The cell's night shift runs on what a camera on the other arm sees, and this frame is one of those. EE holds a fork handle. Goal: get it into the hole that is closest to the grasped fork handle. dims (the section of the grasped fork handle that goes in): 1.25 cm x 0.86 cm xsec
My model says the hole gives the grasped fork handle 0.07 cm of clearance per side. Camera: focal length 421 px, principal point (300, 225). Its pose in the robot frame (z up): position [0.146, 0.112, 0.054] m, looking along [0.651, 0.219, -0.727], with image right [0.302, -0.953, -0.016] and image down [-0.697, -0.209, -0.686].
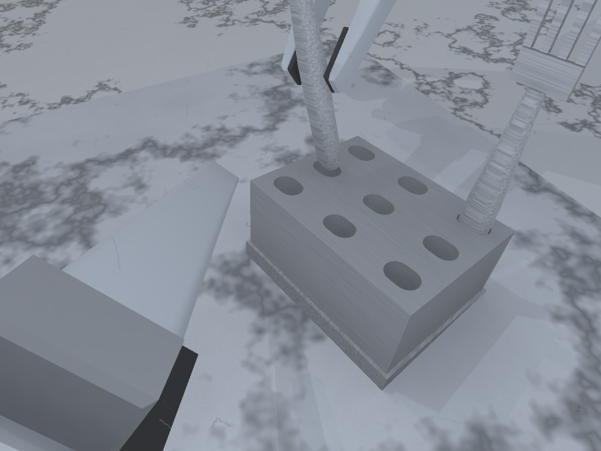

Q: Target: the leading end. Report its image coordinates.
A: (330, 165)
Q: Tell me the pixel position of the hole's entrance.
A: (327, 168)
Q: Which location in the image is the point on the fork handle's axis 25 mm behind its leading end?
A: (321, 114)
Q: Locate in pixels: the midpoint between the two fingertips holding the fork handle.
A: (311, 81)
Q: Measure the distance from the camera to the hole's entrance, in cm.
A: 19.0 cm
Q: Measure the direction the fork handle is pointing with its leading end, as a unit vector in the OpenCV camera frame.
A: [0.20, 0.74, 0.64]
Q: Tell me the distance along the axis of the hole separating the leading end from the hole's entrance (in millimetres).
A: 2 mm
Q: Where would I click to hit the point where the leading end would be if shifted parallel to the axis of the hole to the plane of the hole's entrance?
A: (330, 169)
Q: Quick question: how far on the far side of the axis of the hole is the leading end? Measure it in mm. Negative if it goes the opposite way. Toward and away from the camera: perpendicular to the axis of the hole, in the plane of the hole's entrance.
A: -1
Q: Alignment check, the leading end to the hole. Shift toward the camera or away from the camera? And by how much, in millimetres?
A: Away, 1 mm
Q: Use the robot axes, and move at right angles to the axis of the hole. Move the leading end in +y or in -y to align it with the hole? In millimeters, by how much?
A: +y, 2 mm
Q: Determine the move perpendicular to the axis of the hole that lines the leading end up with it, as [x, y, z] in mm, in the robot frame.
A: [0.4, 1.5, 0.1]
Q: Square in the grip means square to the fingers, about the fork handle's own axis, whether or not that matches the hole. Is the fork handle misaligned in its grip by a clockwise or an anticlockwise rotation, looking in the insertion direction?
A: Clockwise
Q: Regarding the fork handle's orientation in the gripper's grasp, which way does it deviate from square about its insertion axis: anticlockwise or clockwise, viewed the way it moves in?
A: Clockwise
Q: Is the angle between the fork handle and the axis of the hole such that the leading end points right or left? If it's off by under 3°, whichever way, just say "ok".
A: Right
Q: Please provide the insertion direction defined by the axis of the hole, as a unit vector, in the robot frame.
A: [-0.10, 0.06, -0.99]
